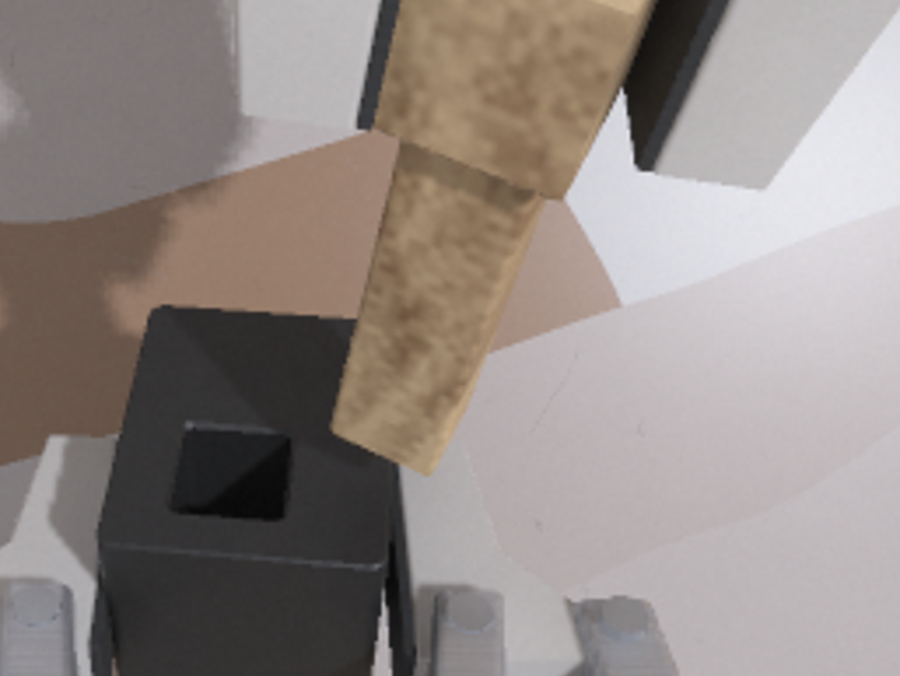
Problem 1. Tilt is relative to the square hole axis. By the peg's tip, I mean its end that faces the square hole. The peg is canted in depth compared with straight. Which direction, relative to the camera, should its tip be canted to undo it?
Toward the camera
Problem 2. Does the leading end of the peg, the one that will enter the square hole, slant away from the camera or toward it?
away
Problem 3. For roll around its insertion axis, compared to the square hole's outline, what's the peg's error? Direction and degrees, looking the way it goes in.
Clockwise 21°
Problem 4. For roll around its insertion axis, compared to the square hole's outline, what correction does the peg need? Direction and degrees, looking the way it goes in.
Counterclockwise 21°
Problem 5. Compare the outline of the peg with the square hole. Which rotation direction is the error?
Clockwise
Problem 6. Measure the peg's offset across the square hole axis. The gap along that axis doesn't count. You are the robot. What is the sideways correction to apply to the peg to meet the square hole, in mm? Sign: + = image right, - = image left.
-16.0 mm
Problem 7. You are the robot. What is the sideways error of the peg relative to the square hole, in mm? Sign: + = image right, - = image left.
+16.0 mm
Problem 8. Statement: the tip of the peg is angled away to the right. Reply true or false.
false
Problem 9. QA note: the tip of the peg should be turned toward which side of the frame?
Right
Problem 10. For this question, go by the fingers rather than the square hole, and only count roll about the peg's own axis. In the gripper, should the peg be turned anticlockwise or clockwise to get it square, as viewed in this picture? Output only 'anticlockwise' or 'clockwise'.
anticlockwise
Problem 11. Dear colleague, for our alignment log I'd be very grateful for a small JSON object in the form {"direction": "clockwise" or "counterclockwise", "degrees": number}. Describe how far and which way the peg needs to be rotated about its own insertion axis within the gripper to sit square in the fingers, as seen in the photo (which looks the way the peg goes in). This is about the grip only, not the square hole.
{"direction": "counterclockwise", "degrees": 21}
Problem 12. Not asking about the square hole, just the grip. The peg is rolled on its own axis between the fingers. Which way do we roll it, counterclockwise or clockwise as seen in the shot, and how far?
Counterclockwise, 21°
